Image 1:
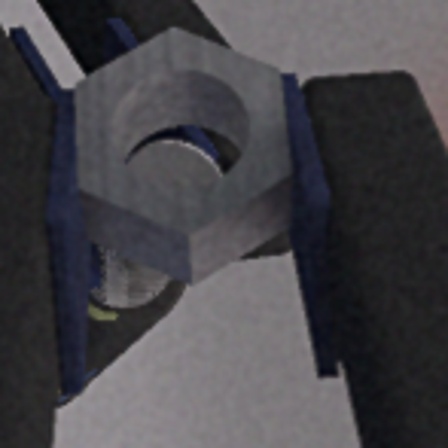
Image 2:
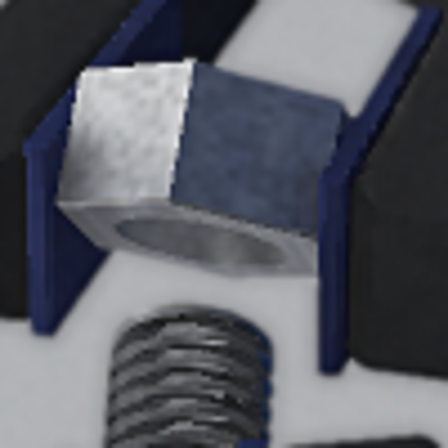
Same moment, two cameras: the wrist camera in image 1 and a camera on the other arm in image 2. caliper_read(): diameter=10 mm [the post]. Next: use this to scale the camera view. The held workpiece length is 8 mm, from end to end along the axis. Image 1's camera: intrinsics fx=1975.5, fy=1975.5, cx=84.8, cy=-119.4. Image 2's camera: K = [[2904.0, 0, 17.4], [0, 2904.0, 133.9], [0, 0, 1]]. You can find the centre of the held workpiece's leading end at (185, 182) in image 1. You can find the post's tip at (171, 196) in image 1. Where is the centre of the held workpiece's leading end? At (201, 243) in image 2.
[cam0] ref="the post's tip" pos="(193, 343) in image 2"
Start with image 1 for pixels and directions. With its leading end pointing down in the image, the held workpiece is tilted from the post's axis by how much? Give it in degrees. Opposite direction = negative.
18

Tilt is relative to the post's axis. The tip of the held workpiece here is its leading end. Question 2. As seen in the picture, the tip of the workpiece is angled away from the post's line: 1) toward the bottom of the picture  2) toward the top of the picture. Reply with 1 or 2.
1

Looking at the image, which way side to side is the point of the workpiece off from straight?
Right

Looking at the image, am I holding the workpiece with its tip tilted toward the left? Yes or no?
No
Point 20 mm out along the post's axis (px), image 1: (212, 145)
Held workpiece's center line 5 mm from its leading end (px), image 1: (182, 150)
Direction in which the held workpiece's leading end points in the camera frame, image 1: [0.08, 0.61, 0.79]
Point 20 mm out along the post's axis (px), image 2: (212, 67)
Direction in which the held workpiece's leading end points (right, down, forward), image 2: [-0.19, 0.95, -0.24]
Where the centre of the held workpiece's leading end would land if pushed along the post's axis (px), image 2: (194, 345)
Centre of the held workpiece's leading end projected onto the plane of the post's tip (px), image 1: (171, 199)
